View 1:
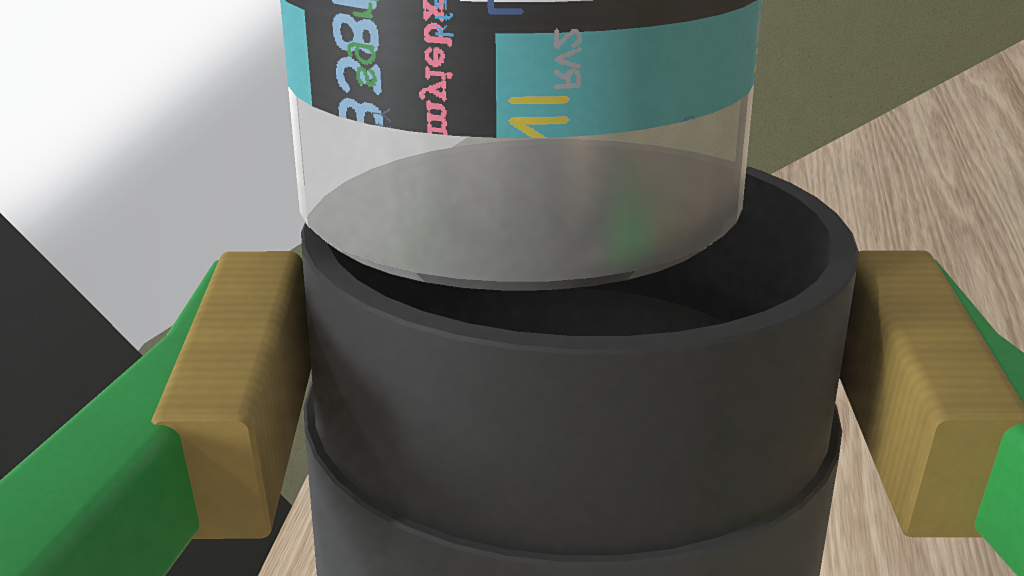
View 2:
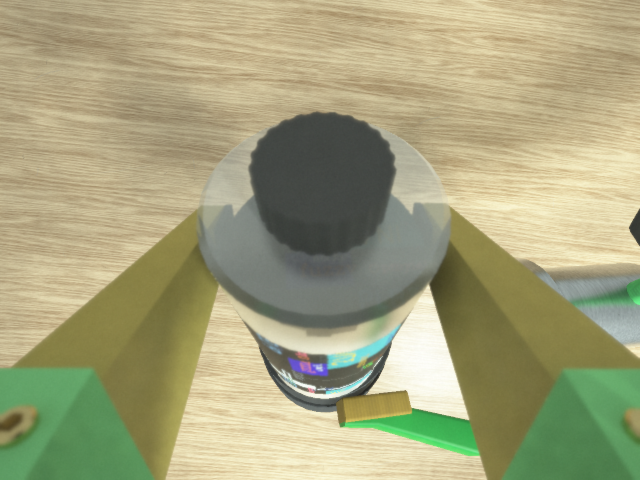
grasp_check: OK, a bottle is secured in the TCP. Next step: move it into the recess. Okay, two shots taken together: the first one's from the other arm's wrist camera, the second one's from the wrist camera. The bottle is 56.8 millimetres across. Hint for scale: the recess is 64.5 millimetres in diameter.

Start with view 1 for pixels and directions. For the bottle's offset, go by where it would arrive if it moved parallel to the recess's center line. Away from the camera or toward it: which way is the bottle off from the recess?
away

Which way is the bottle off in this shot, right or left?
It's off to the left.
